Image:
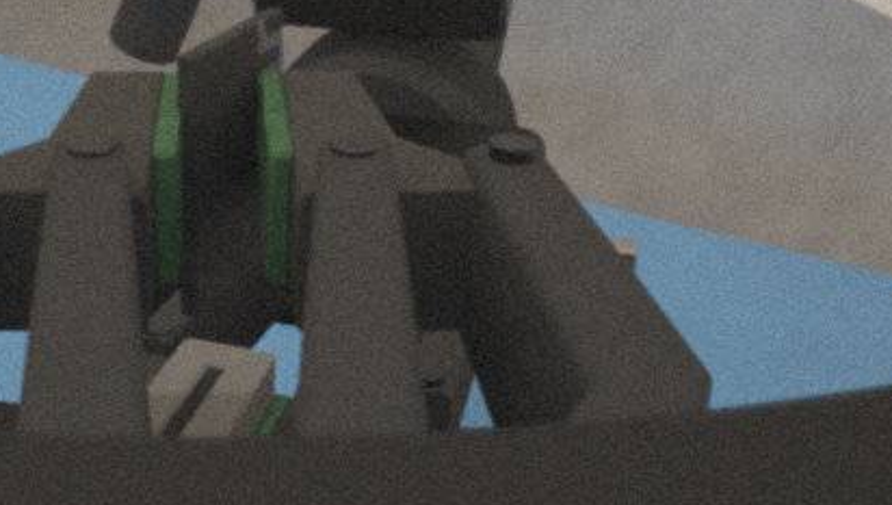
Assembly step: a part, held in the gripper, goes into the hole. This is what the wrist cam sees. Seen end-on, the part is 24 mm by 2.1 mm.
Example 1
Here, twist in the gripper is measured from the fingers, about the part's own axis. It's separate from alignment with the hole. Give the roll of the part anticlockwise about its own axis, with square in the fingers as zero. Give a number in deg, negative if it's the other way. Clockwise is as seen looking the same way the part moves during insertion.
-26
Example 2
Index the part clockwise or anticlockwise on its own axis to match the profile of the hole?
anticlockwise
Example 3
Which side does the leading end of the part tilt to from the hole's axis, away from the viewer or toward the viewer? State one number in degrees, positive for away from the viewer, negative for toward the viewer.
1
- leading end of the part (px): (233, 274)
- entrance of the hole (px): (185, 408)
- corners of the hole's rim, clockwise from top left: (208, 362), (225, 365), (159, 460), (141, 456)
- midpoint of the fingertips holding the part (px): (222, 127)
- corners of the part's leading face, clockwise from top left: (181, 315), (264, 235), (279, 238), (196, 319)
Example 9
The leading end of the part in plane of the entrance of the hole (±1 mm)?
no
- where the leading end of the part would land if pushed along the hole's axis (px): (233, 411)
